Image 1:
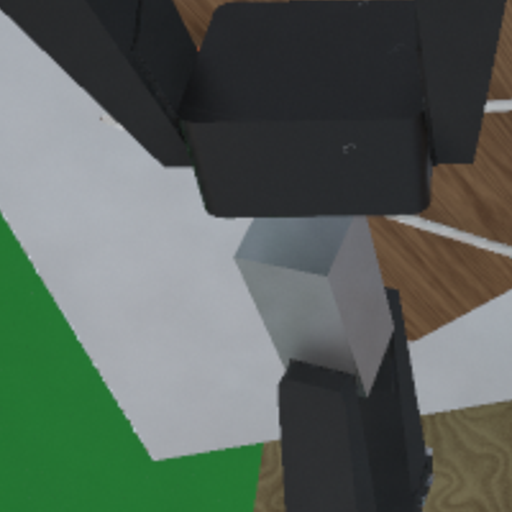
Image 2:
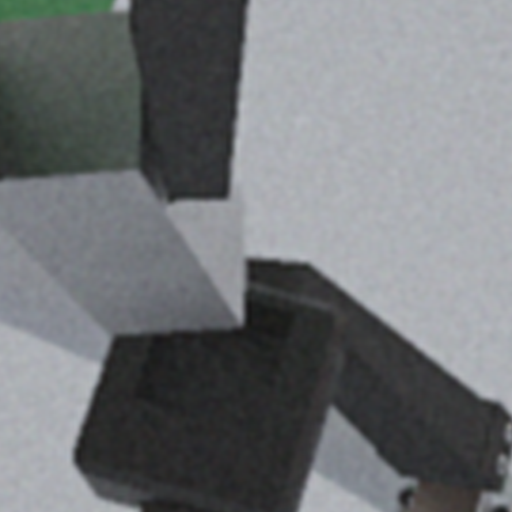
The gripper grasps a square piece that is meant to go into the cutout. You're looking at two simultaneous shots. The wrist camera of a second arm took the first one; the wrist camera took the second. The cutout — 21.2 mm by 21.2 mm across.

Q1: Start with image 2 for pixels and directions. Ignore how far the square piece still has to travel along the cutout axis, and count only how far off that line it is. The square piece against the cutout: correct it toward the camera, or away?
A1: toward the camera
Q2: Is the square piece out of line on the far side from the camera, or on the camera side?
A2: On the far side from the camera, 7 mm.
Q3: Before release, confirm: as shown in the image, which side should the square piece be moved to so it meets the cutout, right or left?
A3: Right
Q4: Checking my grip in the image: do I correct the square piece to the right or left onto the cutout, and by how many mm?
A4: Right, 3 mm
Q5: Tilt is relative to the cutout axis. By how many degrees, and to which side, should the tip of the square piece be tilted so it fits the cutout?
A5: 10° to the left
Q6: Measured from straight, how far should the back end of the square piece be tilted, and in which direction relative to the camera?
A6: 3°, toward the camera
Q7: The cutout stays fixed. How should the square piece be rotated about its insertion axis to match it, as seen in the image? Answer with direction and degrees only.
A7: clockwise 16 degrees
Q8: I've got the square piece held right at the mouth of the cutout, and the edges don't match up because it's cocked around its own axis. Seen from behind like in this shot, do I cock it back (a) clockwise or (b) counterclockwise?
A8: a
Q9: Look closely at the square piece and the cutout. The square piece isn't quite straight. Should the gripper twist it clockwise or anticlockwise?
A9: clockwise
